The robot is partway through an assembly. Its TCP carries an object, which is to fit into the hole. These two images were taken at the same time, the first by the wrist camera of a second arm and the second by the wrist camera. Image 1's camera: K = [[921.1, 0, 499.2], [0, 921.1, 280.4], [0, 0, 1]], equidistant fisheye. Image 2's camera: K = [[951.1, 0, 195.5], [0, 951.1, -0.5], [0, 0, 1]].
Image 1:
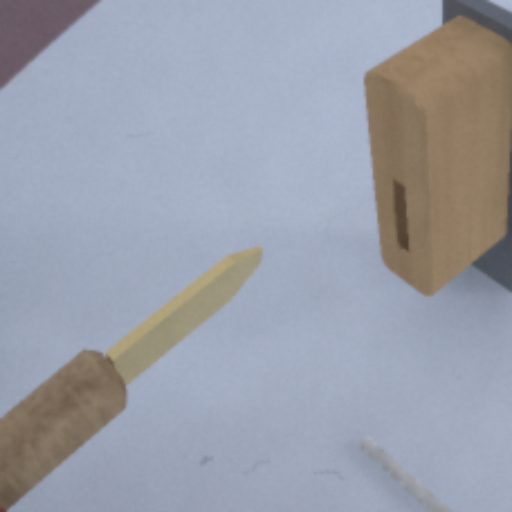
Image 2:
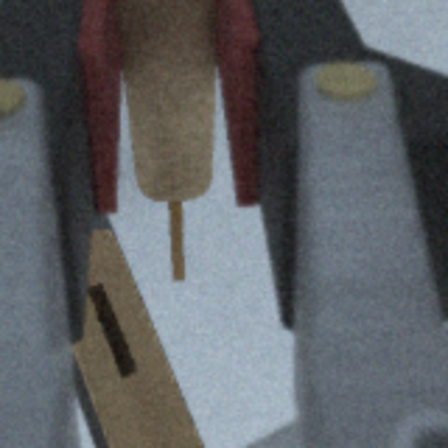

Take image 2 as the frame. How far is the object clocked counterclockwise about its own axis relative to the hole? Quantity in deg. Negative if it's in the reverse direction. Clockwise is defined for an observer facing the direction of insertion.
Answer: -21.2
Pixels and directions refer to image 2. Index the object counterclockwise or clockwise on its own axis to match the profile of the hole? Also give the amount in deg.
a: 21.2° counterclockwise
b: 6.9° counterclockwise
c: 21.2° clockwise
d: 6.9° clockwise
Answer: a
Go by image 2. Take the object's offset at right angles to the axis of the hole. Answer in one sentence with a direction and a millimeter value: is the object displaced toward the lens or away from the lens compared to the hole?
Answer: It is displaced 6.9 mm away from the lens.
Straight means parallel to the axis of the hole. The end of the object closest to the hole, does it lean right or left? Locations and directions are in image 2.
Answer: It leans right.
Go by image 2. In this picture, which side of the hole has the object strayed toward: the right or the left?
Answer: It has strayed toward the right.
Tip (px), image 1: (260, 254)
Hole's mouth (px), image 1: (400, 217)
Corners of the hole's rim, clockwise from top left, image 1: (391, 178), (403, 186), (408, 253), (397, 245)
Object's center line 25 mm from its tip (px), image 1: (161, 333)
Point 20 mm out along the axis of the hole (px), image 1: (323, 276)
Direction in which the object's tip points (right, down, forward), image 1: [0.64, -0.59, 0.49]
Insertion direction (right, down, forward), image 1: [0.66, -0.57, 0.49]
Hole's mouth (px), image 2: (111, 328)
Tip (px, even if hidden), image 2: (177, 247)
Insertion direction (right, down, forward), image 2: [-0.03, 0.57, 0.82]
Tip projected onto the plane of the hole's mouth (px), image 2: (175, 289)
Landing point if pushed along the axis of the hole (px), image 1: (350, 188)
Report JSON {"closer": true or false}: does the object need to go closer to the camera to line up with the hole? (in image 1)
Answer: {"closer": true}
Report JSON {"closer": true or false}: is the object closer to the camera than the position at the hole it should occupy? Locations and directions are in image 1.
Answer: {"closer": false}
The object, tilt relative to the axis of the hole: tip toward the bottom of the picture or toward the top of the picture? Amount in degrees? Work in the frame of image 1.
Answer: 1.6° up
